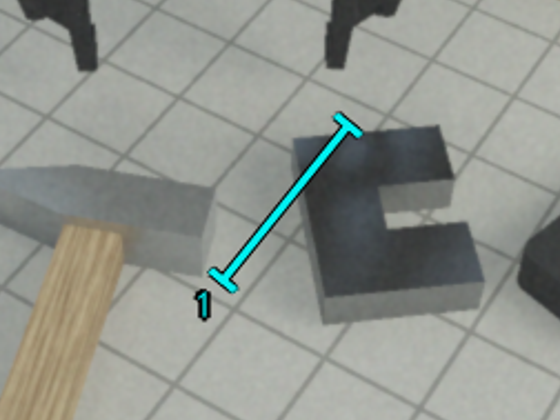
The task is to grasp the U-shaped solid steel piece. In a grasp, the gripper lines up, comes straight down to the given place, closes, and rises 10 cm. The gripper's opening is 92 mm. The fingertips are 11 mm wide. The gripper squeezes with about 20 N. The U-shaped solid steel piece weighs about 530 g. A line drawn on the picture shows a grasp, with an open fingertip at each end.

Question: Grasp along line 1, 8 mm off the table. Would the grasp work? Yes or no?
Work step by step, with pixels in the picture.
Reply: Open fingertips: (223, 280) and (348, 125)
Way in: clear.
The fingers overlap it by 9 mm from their tips.
They meet a corner or a slope.
That's too steep for friction to hold.
Answer: No
